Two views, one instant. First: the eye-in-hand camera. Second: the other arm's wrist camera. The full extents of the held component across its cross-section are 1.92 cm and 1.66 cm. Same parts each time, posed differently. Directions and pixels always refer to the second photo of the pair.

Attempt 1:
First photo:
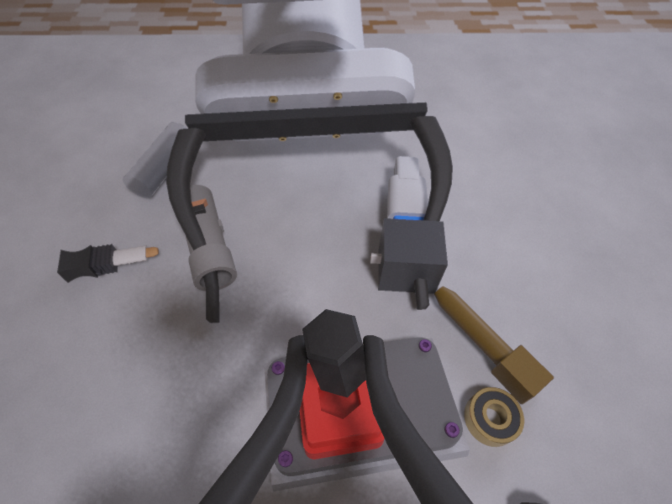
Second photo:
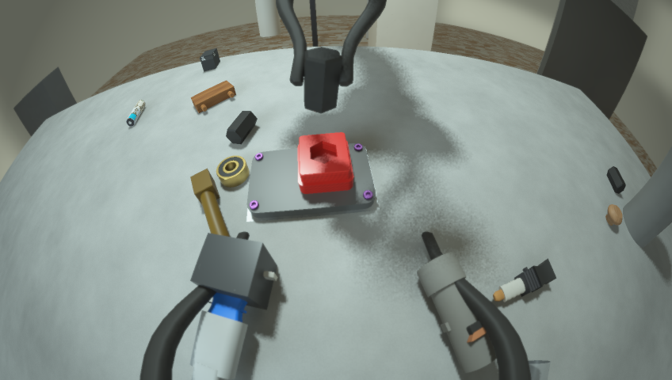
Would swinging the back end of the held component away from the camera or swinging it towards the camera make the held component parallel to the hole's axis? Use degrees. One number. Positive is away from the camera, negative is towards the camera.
-1

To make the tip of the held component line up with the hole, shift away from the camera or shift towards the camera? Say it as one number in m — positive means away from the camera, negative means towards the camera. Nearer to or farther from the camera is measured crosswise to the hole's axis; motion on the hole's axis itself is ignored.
-0.0041

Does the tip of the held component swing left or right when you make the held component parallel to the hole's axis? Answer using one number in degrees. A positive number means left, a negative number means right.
-7

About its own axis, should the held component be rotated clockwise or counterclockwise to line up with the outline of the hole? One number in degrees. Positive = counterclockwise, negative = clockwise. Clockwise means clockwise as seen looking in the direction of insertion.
-3

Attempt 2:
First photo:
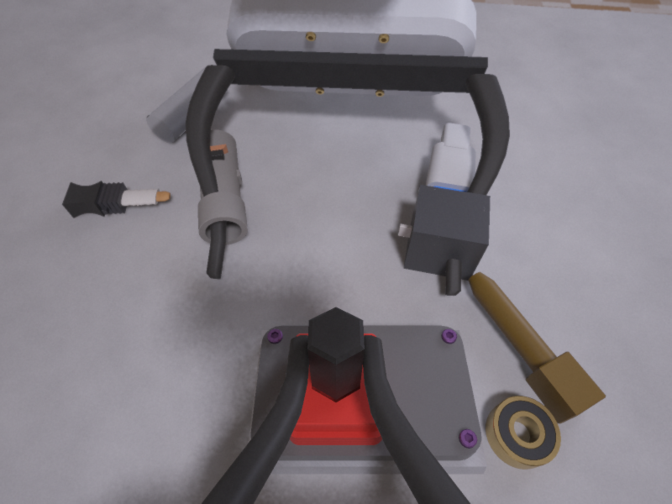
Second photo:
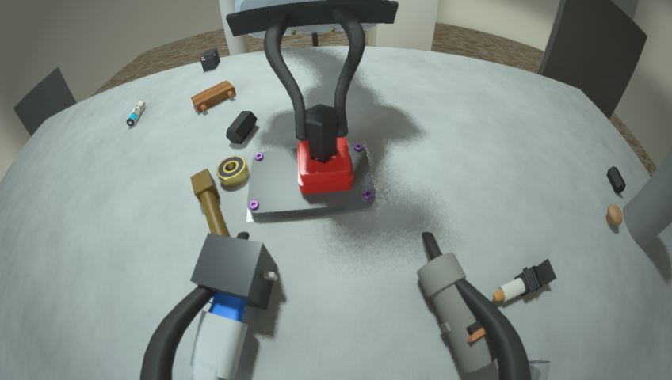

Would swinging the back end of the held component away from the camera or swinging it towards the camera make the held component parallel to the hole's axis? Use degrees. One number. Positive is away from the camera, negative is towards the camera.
0

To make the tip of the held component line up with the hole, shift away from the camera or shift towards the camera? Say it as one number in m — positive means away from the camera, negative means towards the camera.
0.0000

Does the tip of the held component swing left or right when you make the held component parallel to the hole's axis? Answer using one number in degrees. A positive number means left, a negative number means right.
0

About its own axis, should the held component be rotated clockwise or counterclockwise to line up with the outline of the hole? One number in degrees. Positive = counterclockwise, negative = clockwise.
0

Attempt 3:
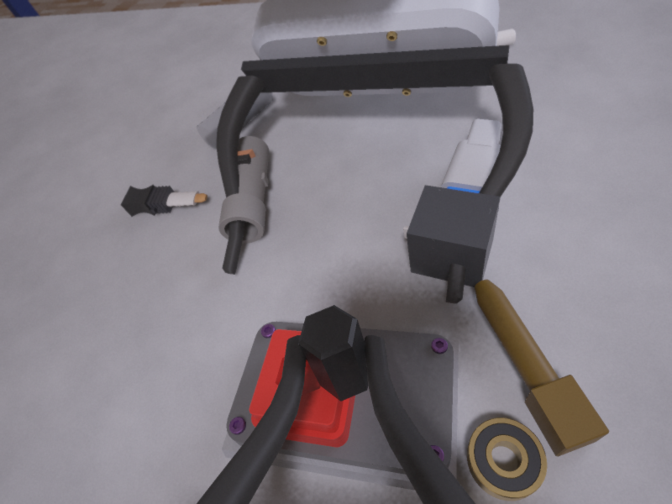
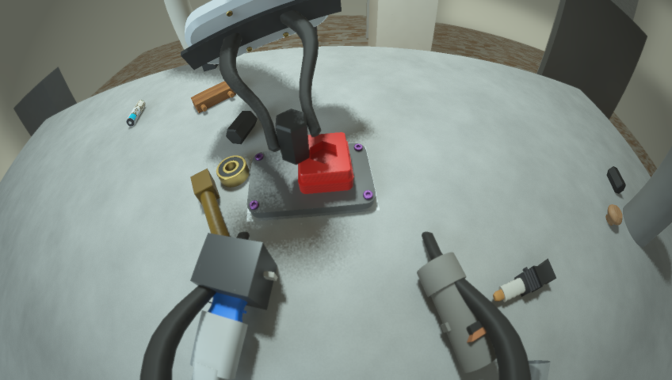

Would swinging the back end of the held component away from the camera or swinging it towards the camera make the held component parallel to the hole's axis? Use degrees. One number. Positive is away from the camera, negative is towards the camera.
3

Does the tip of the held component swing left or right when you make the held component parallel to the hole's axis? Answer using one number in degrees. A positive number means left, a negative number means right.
-2

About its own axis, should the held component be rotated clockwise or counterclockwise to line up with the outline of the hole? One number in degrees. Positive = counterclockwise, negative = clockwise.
0
